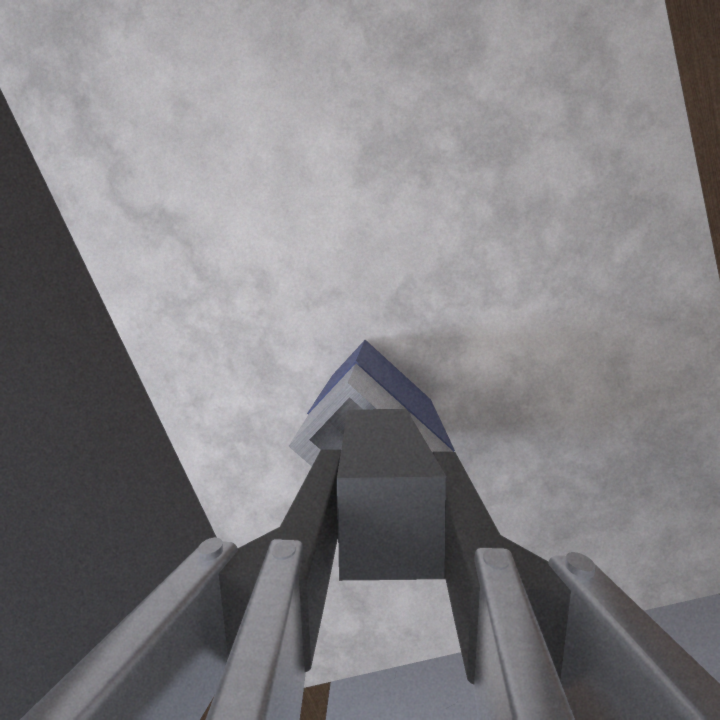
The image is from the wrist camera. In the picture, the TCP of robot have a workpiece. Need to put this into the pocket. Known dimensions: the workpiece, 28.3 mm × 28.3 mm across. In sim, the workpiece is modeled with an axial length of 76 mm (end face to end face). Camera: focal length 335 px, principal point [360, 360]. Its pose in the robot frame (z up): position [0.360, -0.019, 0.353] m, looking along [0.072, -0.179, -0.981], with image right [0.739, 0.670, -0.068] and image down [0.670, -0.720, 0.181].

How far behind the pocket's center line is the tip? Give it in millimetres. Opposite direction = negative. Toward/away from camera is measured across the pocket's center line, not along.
-11.6
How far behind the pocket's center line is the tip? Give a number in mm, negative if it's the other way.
-11.6
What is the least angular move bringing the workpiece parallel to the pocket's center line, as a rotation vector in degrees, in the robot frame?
[7, 1, 0]
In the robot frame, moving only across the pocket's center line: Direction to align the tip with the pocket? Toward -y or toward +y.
-y
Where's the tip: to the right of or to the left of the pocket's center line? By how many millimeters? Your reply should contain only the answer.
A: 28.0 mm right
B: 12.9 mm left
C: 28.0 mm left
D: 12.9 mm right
D
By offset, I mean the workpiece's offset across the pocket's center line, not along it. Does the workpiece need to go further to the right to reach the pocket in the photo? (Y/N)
N
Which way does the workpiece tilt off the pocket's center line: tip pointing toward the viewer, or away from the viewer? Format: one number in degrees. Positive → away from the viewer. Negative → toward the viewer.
5.8
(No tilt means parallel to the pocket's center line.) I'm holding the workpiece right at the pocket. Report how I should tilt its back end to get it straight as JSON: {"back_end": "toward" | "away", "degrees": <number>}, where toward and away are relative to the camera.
{"back_end": "away", "degrees": 5.8}
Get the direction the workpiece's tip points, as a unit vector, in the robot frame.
[0.01, -0.11, -0.99]
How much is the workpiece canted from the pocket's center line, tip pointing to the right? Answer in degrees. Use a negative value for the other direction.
-3.2
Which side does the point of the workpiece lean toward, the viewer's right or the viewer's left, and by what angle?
The viewer's left, 3.2°
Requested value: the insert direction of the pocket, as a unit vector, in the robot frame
[0.00, 0.00, -1.00]
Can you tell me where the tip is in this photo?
[377, 437]
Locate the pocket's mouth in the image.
[351, 439]
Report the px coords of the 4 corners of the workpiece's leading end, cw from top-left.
[347, 409], [406, 408], [406, 465], [348, 466]
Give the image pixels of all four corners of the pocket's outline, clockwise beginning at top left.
[349, 397], [395, 438], [354, 478], [309, 439]
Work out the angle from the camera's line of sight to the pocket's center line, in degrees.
24.2°
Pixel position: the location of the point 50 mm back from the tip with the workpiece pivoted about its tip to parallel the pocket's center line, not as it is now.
[374, 497]
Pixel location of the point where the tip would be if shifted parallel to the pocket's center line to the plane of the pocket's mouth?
[377, 422]
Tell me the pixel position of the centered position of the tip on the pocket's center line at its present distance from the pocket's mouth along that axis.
[348, 455]
